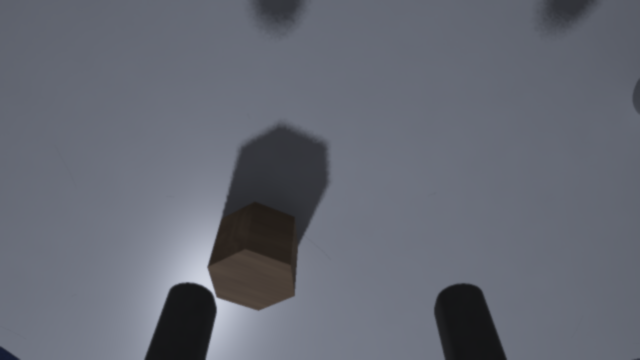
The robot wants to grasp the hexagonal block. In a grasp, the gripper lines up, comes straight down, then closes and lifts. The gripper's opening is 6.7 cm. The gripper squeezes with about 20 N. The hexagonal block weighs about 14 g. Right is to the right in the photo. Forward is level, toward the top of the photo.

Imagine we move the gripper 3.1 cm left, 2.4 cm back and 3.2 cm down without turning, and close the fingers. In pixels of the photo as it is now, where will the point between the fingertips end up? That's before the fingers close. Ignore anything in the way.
(247, 272)

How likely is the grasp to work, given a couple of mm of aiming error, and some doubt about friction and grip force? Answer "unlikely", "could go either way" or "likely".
likely

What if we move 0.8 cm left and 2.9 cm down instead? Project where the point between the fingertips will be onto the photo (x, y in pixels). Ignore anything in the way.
(302, 235)

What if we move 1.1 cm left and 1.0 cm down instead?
(292, 276)

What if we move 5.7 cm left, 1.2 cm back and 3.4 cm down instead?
(177, 246)

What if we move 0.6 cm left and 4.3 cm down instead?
(310, 209)

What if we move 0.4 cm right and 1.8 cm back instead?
(337, 336)

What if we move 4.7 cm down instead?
(325, 203)

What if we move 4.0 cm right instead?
(455, 303)
